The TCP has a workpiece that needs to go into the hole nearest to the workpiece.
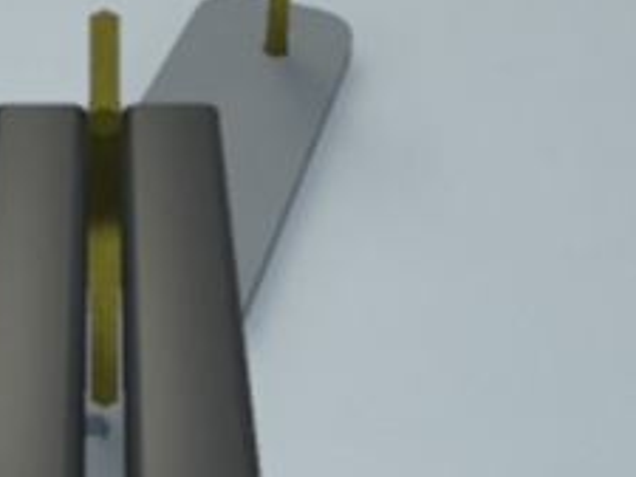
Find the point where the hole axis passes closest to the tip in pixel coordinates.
[91, 408]
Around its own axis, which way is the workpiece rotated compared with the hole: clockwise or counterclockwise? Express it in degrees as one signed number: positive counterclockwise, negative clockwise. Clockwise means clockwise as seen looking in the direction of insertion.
22
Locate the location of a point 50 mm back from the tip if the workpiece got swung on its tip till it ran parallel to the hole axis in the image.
[104, 94]
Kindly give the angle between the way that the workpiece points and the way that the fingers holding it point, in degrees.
90 degrees
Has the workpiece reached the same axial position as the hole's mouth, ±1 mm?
No
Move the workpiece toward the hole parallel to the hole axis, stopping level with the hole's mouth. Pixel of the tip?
[104, 414]
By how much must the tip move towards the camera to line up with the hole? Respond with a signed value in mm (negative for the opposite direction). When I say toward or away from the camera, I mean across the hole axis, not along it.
1.9
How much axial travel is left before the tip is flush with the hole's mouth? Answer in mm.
3.5 mm
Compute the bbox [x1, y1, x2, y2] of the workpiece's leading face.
[90, 383, 118, 408]
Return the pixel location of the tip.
[104, 395]
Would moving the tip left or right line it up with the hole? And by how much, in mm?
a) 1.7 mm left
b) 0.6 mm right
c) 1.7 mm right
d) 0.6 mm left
a
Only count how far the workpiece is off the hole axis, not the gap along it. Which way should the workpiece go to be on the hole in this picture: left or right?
left
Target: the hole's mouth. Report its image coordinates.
[92, 426]
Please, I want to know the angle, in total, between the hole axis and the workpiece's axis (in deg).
0 degrees
